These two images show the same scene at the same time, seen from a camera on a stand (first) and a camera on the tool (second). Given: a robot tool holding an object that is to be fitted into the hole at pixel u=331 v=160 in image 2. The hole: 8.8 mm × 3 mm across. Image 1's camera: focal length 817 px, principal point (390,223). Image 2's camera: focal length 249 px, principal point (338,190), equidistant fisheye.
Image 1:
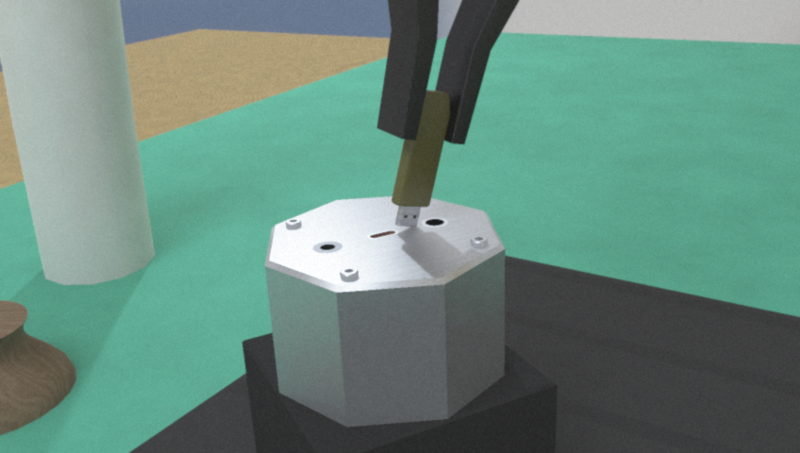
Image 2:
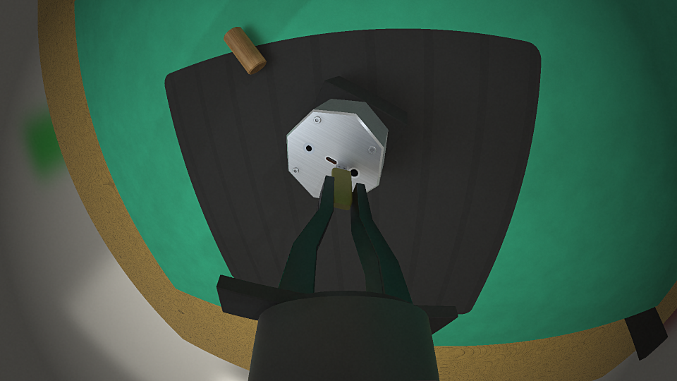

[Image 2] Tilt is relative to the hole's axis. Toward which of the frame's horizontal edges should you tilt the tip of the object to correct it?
Toward the bottom edge
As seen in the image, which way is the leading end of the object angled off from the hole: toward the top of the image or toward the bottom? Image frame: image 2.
top
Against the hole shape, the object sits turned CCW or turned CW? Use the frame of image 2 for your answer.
CCW
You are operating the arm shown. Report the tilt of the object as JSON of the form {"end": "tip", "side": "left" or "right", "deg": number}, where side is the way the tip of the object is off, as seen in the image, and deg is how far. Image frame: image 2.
{"end": "tip", "side": "left", "deg": 14.0}
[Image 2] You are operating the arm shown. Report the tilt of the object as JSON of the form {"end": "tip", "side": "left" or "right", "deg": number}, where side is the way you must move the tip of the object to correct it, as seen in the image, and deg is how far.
{"end": "tip", "side": "right", "deg": 14.0}
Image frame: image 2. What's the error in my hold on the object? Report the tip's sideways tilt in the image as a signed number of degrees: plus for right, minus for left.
-14.0°
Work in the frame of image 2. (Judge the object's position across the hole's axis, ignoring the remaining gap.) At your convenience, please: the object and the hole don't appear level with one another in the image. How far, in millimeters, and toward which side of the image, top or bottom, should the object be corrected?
Toward the top, 3.3 mm
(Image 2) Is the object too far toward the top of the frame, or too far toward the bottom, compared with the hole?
Too far toward the bottom
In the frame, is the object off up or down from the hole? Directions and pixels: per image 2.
down
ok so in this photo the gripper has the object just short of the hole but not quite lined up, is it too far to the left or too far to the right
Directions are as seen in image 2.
too far to the right
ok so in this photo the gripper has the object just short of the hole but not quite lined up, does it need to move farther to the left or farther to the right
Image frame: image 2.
farther to the left
